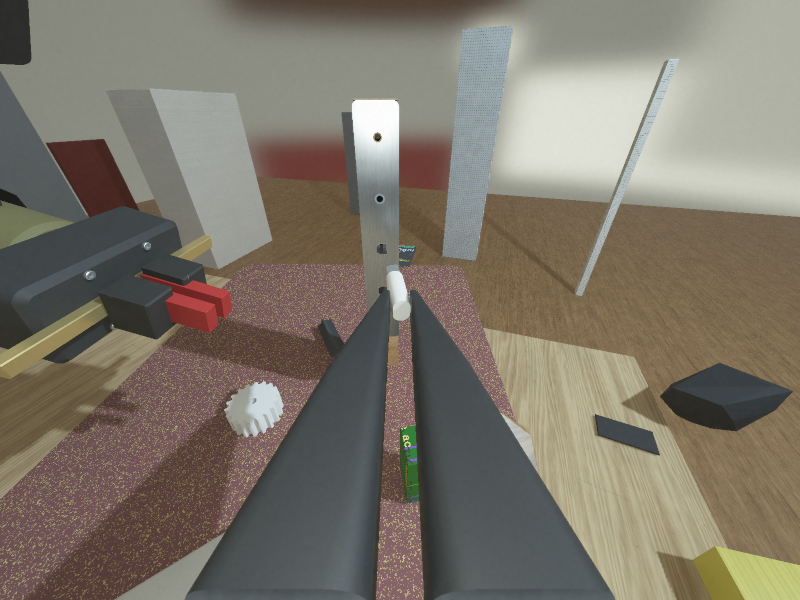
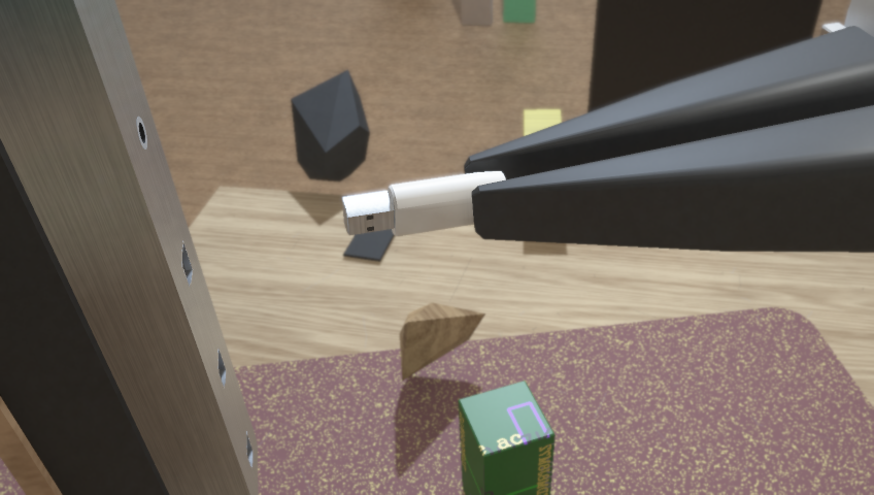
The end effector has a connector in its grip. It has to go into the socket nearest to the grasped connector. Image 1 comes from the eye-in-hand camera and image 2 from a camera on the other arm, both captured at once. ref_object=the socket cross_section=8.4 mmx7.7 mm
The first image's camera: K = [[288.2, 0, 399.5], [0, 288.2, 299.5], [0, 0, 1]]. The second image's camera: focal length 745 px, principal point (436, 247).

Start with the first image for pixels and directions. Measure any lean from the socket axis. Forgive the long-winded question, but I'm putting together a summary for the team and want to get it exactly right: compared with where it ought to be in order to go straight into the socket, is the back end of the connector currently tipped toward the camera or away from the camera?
Away

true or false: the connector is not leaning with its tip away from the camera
true

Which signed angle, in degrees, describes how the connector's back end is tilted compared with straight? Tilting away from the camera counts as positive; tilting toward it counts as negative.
+3°

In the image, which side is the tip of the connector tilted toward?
Left

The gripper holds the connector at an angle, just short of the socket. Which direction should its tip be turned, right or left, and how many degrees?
Right, 4 degrees

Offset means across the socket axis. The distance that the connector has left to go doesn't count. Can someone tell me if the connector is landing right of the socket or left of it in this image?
It's landing right of it.

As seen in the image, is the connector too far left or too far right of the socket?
Too far right

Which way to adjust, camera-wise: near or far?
Far.

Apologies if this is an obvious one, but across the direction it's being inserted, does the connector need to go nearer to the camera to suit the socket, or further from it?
further

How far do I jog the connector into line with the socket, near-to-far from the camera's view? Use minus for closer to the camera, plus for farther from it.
+2.3 mm
